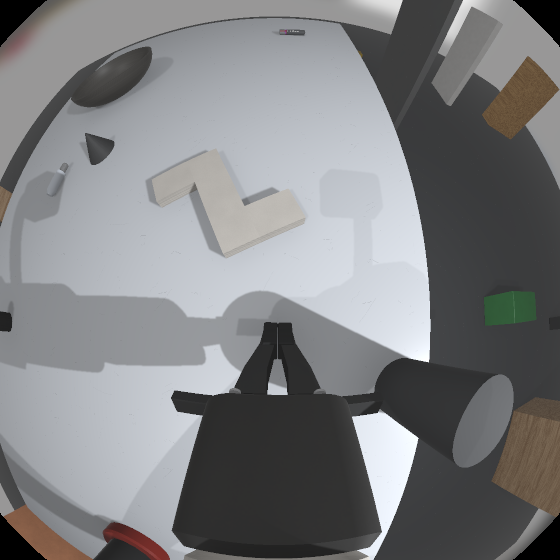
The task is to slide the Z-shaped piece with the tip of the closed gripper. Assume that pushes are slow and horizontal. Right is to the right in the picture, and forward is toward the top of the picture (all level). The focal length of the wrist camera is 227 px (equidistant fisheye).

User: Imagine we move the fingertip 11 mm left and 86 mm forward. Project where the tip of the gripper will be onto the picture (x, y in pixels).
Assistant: (264, 214)

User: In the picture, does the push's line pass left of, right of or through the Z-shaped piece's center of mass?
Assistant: Right of it

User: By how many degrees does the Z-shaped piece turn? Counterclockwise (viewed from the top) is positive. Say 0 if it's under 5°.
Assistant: 12

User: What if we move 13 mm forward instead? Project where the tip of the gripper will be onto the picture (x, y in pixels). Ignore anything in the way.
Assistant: (277, 311)

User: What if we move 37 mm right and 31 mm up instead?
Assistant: (344, 330)

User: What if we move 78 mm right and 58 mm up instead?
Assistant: (431, 325)

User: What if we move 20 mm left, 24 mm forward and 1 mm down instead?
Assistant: (248, 295)
